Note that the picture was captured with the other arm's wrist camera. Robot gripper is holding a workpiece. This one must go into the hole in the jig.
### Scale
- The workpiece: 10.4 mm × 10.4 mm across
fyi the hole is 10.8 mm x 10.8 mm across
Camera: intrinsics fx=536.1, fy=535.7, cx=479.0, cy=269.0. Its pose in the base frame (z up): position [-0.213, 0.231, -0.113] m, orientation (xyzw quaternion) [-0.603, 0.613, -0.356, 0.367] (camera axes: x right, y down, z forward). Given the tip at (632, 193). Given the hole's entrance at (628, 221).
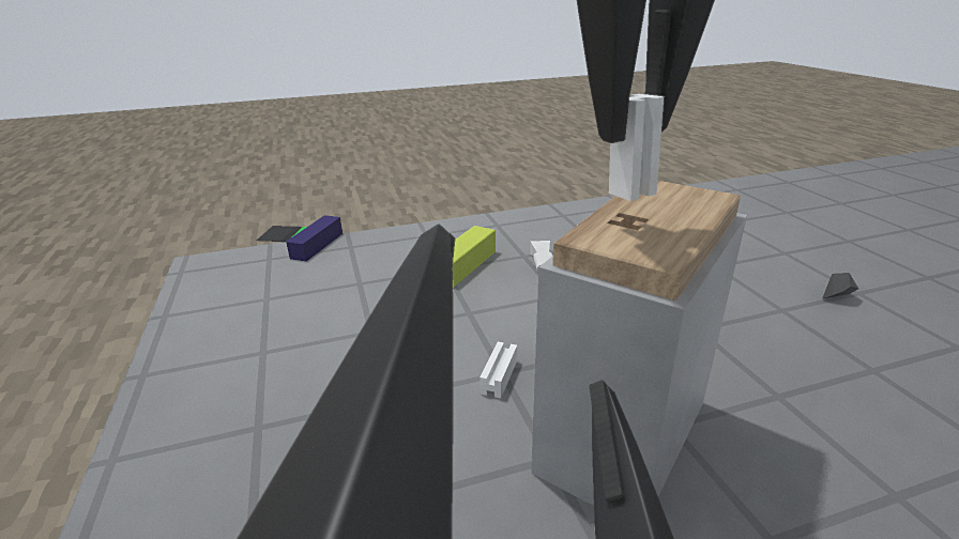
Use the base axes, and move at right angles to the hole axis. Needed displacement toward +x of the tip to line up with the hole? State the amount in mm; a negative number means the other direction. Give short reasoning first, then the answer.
Move to the right ≈ -0.2 mm, along [-0.28, -0.96, 0.00]
Move away from the viewer ≈ 5.2 mm, along [0.96, -0.28, 0.00]
x: -0.2 × -0.28 + 5.2 × 0.96 = 5.0 mm
So: 5.0

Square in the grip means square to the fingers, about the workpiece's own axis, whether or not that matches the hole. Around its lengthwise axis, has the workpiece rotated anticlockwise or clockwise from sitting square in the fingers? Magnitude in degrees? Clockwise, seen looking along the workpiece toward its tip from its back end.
4° clockwise

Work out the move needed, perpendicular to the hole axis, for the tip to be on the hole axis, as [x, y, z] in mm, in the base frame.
[5.1, -1.3, 0.0]

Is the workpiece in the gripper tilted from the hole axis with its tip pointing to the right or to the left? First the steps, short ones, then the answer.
Tip at (632, 193)
20 mm back along its center line: (635, 130)
If it were straight, that would be at (639, 131)
The difference has a component of 4.3 px to the left
At about 3.43 px/mm, that's 4.3 / 3.43 = 1.3 mm
Its back end leans asin(1.3 / 20) = 4° that way, so its tip points to the right
So: right

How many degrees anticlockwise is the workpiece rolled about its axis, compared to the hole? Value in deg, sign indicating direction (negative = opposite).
-27

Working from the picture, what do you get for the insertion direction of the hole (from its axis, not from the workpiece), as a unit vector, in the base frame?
[0.00, 0.00, -1.00]

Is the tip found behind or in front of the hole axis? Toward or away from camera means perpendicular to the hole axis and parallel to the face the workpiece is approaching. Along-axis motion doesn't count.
in front

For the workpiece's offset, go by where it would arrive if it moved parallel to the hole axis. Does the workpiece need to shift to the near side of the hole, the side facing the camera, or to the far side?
far

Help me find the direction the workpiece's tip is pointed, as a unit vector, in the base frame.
[-0.06, -0.05, -1.00]

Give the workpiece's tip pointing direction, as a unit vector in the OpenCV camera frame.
[0.07, 0.90, 0.42]

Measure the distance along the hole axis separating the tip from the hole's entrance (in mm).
11.7

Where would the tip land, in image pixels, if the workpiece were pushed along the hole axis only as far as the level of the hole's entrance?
(628, 227)
